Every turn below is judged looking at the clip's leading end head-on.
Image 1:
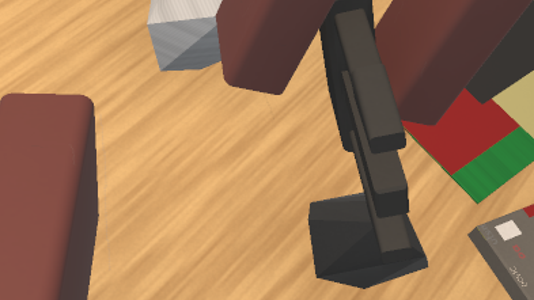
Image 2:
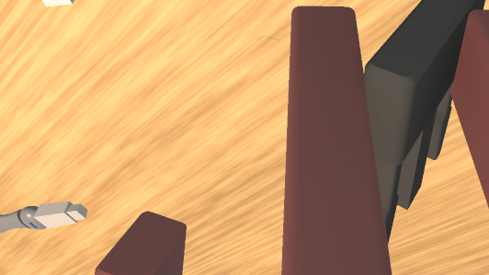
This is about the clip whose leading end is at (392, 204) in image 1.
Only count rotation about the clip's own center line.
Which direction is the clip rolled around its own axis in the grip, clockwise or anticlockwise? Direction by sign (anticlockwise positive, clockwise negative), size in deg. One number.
31

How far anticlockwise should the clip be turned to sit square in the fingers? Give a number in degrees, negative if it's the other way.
-31
